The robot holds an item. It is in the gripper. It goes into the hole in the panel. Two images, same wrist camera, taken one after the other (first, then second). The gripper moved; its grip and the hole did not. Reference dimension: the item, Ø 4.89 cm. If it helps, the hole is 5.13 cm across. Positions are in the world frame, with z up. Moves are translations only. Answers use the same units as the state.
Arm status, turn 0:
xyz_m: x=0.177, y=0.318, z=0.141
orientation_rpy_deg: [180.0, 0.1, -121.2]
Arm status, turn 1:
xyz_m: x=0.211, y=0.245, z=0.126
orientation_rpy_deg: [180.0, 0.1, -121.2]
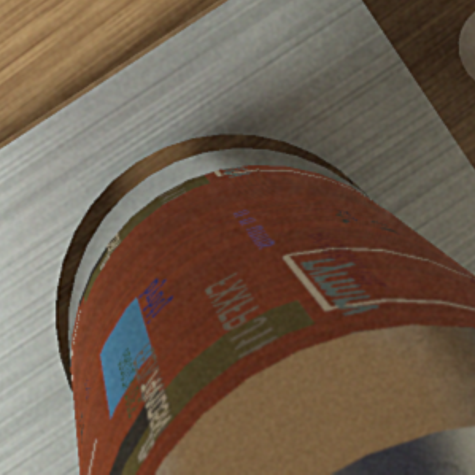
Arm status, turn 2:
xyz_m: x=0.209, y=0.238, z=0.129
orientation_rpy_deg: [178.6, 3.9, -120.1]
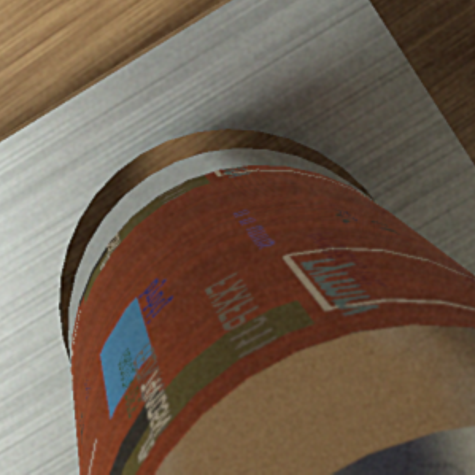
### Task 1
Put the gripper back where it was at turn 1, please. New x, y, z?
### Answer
x=0.211, y=0.245, z=0.126
